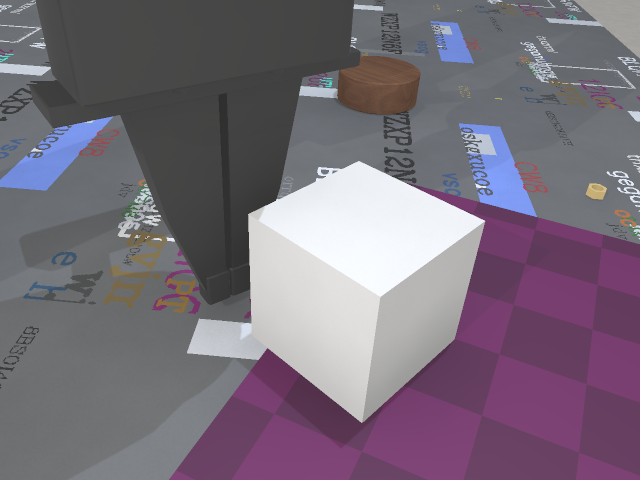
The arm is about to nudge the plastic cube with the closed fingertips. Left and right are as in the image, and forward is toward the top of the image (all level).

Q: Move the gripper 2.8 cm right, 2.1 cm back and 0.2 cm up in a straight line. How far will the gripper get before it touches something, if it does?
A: About 1.5 cm
